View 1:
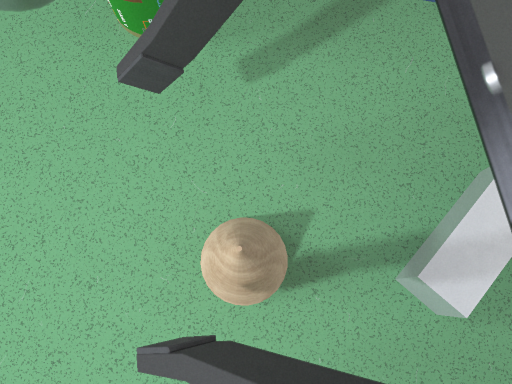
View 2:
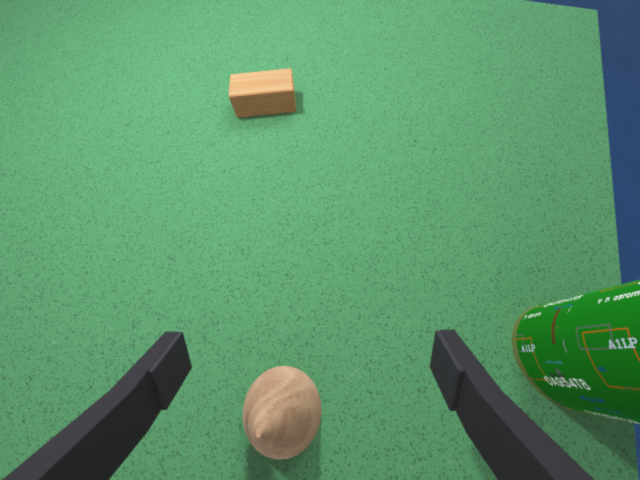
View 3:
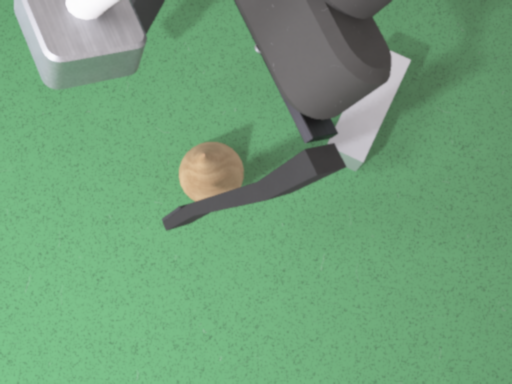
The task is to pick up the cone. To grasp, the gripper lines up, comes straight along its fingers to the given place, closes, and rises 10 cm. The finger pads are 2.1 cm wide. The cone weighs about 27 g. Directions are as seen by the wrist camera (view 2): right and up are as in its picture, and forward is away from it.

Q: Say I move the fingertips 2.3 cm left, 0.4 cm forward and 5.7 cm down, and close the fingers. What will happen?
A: The fingers miss it, and close on air.

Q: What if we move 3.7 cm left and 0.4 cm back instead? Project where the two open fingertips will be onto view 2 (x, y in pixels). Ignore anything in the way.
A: [99, 353] and [349, 353]

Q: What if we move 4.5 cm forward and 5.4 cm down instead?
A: [224, 405] and [400, 405]

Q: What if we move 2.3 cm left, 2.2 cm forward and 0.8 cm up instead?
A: [165, 318] and [369, 316]
